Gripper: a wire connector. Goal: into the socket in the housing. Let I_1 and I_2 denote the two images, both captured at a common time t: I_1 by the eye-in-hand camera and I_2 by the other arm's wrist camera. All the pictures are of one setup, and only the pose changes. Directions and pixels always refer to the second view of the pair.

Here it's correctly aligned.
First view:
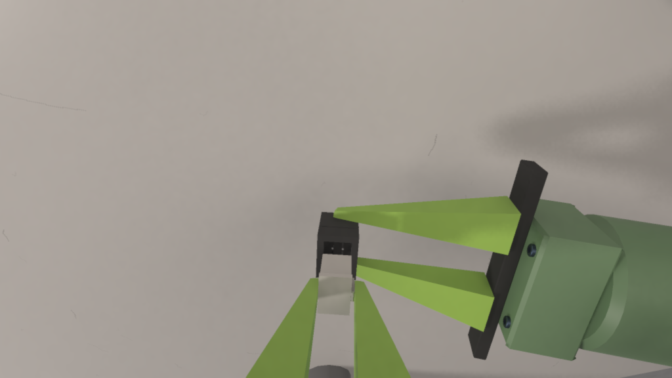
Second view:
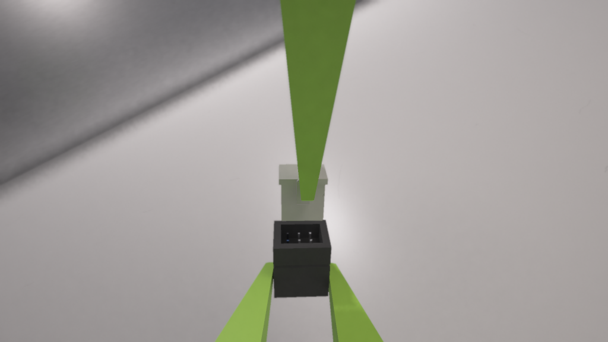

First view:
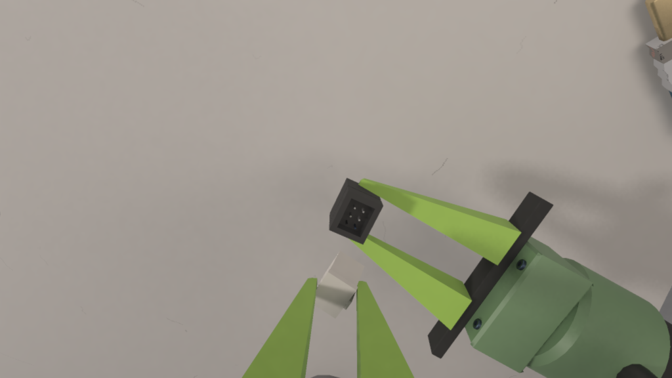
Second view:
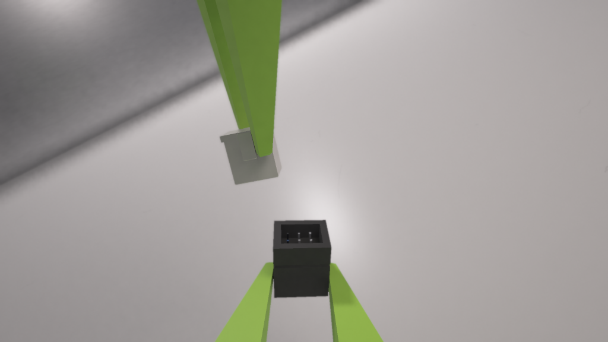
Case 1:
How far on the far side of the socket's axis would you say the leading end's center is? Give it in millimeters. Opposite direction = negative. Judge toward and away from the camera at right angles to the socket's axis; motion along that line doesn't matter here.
0.0

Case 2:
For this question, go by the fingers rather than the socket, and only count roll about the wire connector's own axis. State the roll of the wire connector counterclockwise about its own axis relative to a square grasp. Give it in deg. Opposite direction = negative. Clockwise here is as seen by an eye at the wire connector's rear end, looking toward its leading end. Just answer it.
-25.5

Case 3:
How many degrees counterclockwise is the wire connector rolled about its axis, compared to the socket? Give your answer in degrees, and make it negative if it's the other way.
-4.5

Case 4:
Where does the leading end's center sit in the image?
[259, 176]
